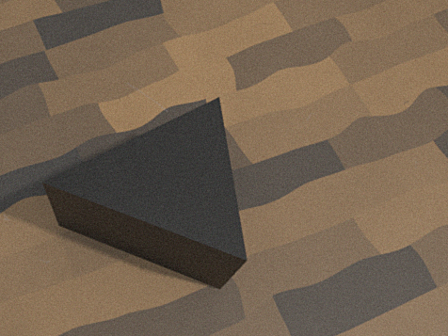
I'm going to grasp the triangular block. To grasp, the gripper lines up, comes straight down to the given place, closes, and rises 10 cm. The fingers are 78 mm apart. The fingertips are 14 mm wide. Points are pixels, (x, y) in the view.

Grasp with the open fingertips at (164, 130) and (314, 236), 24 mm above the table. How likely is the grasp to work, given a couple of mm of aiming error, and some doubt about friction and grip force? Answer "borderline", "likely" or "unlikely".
borderline
